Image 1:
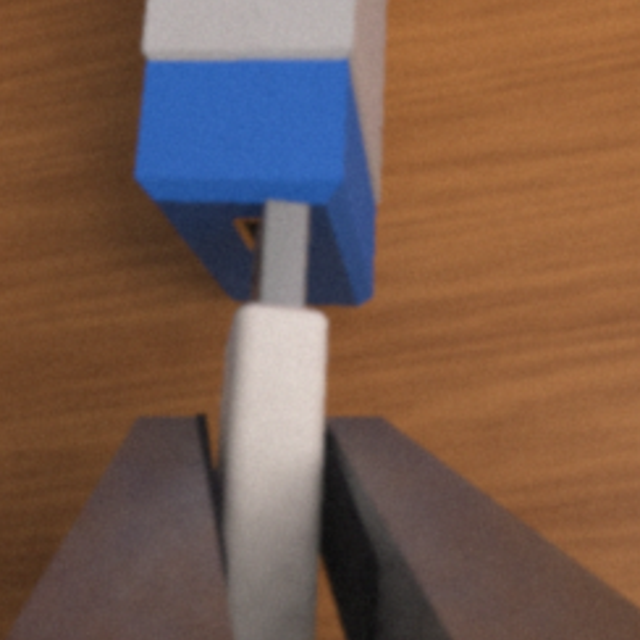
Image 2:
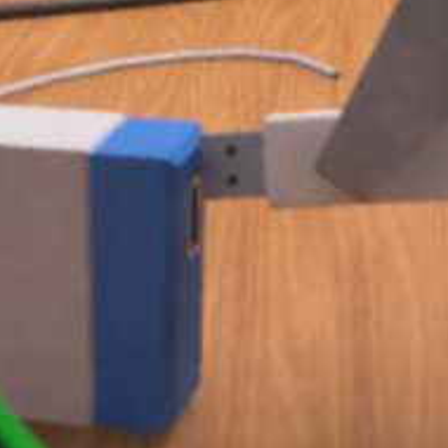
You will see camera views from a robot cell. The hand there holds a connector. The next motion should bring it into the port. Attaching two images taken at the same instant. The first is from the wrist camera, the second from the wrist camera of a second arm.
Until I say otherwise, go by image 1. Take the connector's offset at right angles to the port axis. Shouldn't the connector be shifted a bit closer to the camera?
No

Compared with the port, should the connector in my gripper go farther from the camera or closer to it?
It should go farther from the camera.

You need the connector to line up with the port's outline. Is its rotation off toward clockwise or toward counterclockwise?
It's off toward clockwise.

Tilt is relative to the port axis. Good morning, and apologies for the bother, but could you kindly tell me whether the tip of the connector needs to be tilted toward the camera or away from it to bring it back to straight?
Toward

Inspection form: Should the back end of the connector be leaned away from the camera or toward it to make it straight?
The back end should be leaned 8° away from the camera.

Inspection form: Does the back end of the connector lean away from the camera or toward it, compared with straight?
The back end leans 8° toward the camera.

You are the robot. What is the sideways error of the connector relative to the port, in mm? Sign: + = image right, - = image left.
+0.9 mm

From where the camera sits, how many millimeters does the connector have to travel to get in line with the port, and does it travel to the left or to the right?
0.9 mm, to the left
